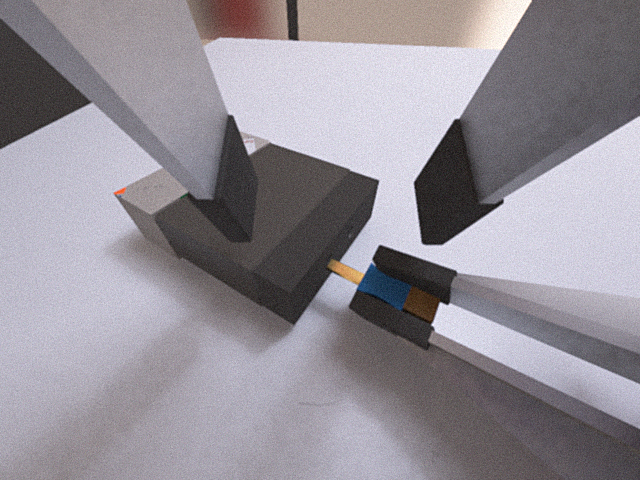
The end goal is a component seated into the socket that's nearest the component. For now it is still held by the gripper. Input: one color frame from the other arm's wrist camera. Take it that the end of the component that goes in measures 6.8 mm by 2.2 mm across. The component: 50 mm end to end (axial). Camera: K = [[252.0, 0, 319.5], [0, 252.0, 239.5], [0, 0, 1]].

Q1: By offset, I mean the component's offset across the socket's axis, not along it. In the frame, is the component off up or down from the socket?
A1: down
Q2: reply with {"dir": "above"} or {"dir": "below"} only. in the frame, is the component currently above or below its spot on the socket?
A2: {"dir": "below"}
